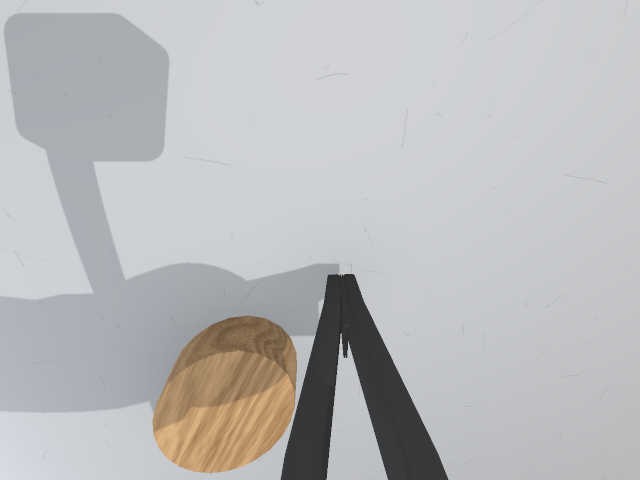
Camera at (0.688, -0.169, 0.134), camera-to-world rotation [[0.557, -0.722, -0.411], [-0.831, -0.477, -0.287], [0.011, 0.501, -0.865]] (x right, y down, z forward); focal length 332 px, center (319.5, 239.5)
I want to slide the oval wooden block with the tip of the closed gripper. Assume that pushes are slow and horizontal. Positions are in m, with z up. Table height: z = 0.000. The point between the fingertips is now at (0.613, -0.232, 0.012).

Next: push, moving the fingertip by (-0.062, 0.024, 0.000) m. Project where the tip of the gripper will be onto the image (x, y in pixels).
(234, 348)

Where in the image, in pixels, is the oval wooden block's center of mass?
(226, 401)

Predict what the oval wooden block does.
It slides, and turns counterclockwise by about 10° (seen from above).

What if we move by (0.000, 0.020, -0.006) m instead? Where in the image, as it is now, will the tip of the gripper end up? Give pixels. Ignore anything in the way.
(305, 262)

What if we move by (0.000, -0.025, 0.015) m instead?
(388, 335)
